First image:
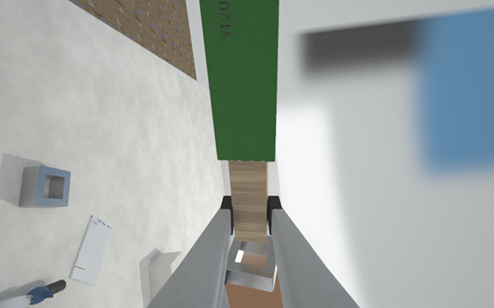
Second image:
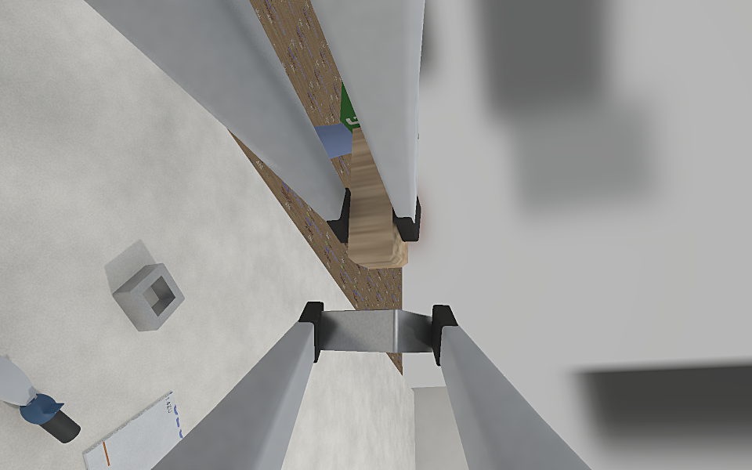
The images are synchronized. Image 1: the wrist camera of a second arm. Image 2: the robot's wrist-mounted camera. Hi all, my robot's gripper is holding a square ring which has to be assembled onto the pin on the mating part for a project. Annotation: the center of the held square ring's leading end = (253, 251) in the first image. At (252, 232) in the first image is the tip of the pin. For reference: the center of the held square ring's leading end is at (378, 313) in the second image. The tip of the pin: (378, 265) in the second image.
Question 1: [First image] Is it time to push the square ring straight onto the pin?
No. Turn the square ring 7° clockwise, as seen from its tail end. Then slide it straight on.
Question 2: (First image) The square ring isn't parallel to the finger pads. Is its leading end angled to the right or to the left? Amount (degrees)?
0°
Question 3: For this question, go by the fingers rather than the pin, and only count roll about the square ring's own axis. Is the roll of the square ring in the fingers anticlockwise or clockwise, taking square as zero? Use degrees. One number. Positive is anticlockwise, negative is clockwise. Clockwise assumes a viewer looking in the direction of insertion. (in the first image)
+30
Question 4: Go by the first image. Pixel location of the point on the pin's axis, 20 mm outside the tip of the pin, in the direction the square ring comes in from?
(253, 254)
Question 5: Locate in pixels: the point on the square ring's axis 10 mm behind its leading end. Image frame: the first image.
(253, 262)
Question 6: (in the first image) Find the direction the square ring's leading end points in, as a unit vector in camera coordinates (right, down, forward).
[-0.03, -0.88, -0.48]
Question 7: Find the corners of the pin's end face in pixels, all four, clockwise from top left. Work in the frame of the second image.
(354, 262), (389, 260), (401, 267), (369, 269)
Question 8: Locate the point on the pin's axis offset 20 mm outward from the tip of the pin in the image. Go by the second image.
(378, 319)
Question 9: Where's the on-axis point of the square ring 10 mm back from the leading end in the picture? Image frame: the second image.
(377, 342)
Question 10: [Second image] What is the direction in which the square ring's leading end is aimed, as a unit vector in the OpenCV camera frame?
[0.02, -0.96, 0.29]
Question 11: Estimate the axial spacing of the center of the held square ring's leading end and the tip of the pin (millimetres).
17.8 mm
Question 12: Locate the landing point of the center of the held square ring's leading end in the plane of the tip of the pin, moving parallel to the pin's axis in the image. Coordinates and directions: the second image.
(379, 265)
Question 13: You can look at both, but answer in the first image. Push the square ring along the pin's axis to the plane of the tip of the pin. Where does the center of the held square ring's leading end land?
(252, 231)
